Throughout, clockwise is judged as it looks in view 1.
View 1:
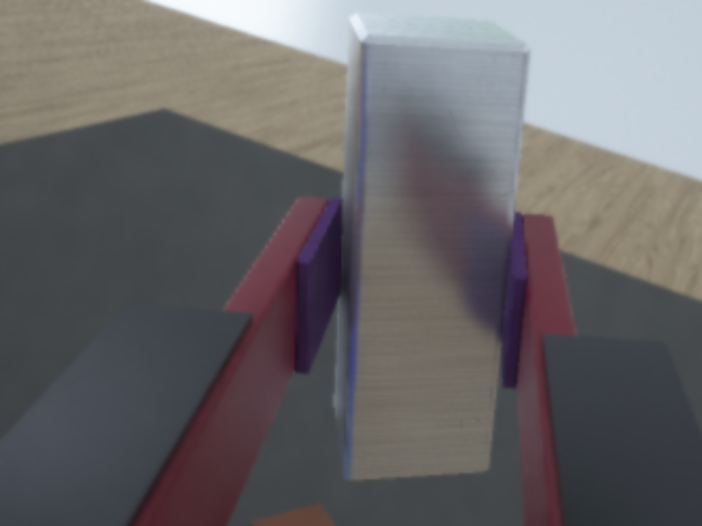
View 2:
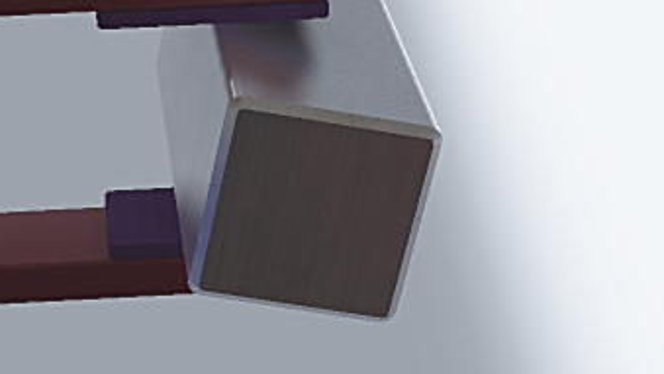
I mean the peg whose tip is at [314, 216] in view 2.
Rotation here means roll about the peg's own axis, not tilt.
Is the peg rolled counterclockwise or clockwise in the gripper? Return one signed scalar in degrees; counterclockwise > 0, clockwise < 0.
13
